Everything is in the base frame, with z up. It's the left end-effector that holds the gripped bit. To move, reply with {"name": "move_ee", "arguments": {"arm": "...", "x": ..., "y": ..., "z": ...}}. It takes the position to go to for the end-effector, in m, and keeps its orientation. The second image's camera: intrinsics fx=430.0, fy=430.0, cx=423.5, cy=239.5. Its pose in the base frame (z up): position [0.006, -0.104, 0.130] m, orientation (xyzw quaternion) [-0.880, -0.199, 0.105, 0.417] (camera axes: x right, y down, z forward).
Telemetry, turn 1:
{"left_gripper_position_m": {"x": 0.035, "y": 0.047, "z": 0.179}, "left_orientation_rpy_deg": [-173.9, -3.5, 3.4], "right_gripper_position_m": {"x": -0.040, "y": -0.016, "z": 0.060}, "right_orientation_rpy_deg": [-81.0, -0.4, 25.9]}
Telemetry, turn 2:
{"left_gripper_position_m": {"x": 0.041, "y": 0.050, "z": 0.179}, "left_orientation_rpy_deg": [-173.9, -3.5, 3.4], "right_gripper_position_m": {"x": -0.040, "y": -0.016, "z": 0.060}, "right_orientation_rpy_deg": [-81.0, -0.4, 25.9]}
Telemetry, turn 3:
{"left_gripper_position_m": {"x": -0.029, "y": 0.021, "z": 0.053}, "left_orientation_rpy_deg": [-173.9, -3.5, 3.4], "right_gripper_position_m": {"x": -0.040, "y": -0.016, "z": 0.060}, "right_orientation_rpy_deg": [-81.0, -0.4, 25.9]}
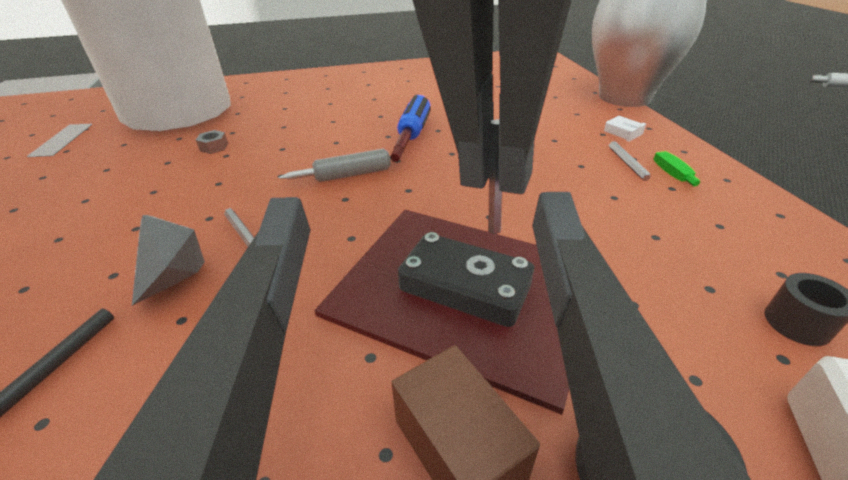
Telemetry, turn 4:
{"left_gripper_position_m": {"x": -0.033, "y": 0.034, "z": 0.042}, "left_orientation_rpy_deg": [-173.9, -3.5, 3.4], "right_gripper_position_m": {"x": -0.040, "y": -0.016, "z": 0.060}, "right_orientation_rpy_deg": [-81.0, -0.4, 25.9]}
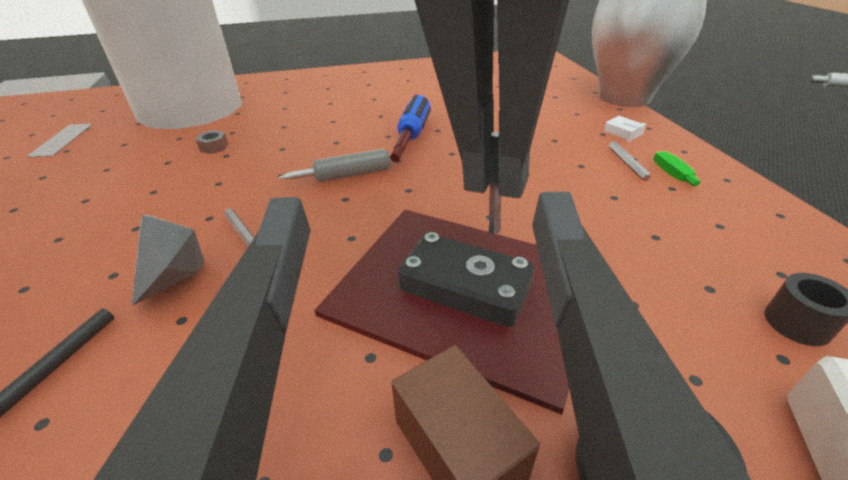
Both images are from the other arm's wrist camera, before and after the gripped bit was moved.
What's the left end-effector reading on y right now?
0.034
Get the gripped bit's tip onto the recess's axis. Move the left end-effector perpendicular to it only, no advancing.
{"name": "move_ee", "arguments": {"arm": "left", "x": -0.033, "y": 0.018, "z": 0.042}}
